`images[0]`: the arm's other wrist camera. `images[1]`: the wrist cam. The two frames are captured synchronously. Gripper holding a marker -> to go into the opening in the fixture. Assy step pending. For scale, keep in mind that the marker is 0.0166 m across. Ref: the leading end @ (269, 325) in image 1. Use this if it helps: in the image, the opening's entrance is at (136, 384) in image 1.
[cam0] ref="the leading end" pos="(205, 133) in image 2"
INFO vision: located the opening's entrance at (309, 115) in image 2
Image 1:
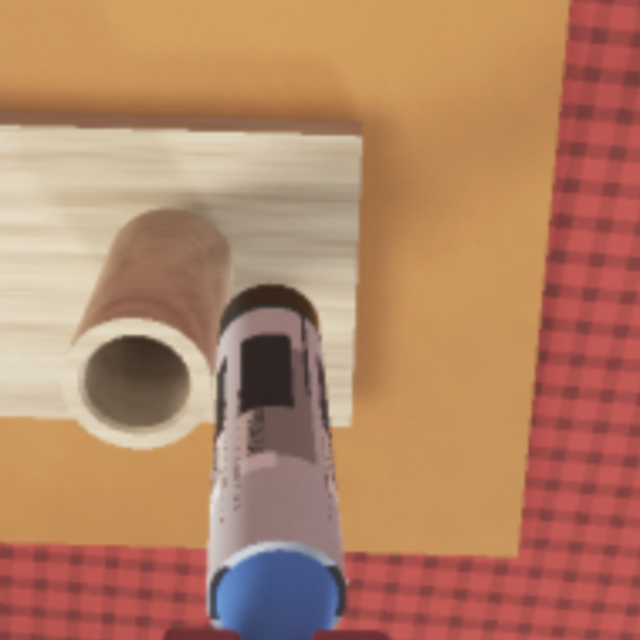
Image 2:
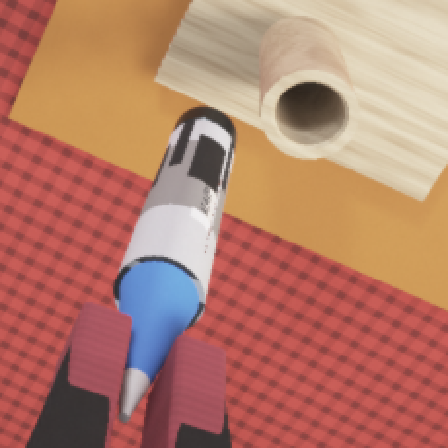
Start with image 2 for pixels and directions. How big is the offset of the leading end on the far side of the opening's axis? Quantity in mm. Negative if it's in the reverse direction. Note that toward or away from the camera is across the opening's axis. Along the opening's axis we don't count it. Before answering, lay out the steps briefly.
Image 2: leading end at (205, 133), opening at (309, 115)
Image 1: leading end at (269, 325), opening at (136, 384)
Let g be the gap along the axis, d the offset away from image 2's camera, and s the offset to the right in image 2
s ≈ -27.5 mm
In image 2 it looks 0.7 mm out along the axis: 0.47 g + 0.87 d + 0.14 s = 0.7
In image 1 it looks -14.4 mm out along the axis: 0.57 g - 0.61 d + 0.55 s = -14.4
Solving: g = 4.4 mm, d = 2.9 mm
Final answer: 2.9
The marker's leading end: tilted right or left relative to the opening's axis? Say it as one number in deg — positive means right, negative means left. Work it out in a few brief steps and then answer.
Leading end at (205, 133)
50 mm back along its center line: (170, 255)
If it were straight, that would be at (188, 262)
The difference has a component of 18.2 px left
At about 5.17 px/mm, that's 18.2 / 5.17 = 3.5 mm
Its back end leans asin(3.5 / 50) = 4° that way, so its leading end points right
Final answer: 4
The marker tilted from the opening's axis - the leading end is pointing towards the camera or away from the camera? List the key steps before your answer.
Leading end at (205, 133)
50 mm back along its center line: (170, 255)
If it were straight, that would be at (188, 262)
The difference has a component of 6.3 px towards the camera
At about 4.39 px/mm, that's 6.3 / 4.39 = 1.4 mm
Its back end leans asin(1.4 / 50) = 2° that way, so its leading end points away from the camera
Final answer: away
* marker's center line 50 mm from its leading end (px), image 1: (275, 533)
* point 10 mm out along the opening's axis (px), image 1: (126, 419)
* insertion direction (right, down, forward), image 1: [0.00, -0.31, 0.95]
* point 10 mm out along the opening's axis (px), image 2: (313, 134)
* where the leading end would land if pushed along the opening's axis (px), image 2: (206, 125)
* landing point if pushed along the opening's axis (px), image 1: (271, 311)
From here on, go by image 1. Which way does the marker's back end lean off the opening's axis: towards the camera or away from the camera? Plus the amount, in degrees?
towards, 1°
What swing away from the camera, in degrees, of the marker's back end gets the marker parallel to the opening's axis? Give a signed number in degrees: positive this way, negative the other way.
1
